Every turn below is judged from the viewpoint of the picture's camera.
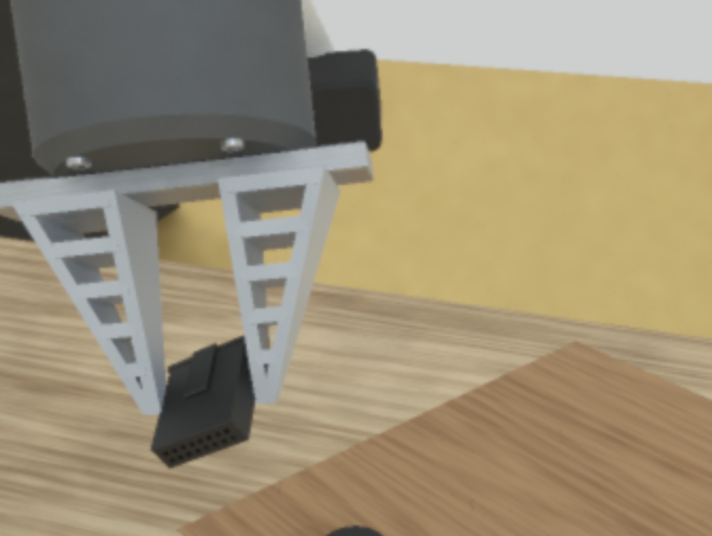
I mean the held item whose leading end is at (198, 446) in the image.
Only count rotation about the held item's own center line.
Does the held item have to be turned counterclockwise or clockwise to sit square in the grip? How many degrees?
21 deg clockwise

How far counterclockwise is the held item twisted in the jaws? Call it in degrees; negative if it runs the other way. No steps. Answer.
21

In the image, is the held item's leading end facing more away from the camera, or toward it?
Toward
